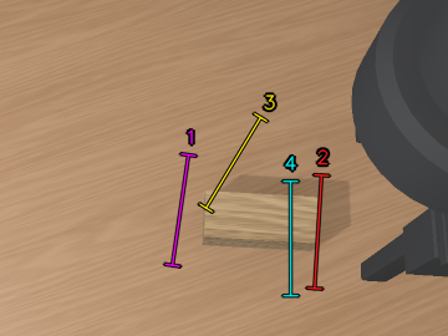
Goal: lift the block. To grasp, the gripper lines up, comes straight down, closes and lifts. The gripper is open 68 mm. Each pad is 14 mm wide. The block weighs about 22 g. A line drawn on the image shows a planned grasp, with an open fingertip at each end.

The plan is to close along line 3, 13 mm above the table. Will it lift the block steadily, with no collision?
No
